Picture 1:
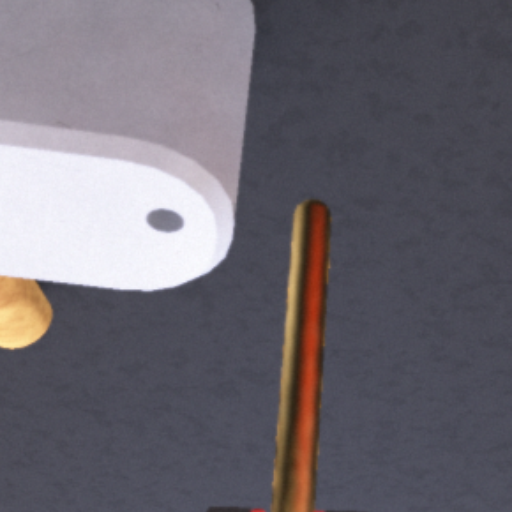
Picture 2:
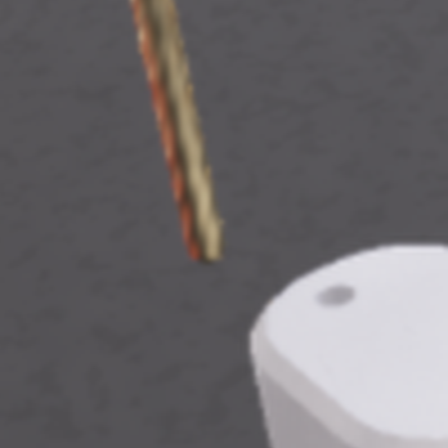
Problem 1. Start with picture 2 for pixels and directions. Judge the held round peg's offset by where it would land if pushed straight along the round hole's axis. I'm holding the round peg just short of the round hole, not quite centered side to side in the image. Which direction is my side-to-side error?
Leftward.

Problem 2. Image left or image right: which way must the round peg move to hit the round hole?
Image right

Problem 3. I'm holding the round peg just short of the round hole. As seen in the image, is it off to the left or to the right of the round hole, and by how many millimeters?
To the left, 12 mm

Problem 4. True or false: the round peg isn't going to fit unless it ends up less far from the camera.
True
